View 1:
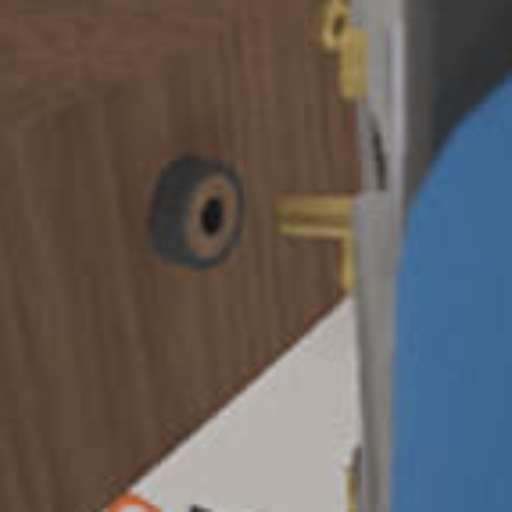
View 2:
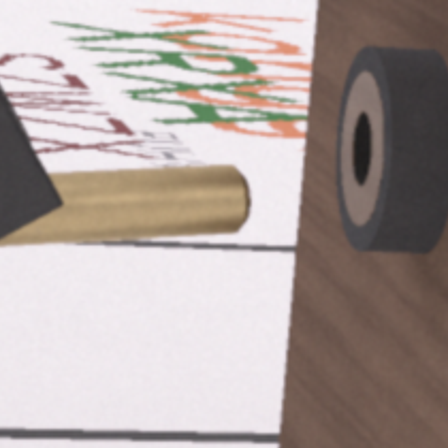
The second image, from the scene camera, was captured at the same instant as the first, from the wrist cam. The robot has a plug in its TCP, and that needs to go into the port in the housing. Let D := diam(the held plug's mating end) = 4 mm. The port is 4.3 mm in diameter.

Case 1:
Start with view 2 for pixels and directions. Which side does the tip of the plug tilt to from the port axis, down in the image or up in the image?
up
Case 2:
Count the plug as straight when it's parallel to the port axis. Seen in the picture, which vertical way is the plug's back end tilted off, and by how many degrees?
Down, 5°
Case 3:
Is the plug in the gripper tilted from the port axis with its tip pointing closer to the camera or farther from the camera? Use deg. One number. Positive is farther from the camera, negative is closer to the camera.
6
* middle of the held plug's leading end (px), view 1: (283, 213)
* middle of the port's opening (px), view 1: (212, 216)
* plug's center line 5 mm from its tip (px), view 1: (325, 215)
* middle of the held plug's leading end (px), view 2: (242, 198)
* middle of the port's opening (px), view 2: (362, 148)
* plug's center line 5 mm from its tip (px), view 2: (158, 202)
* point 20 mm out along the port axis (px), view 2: (13, 132)
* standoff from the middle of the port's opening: 6.8 mm
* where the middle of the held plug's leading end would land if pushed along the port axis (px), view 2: (359, 203)
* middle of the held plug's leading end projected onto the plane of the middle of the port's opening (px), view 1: (229, 202)
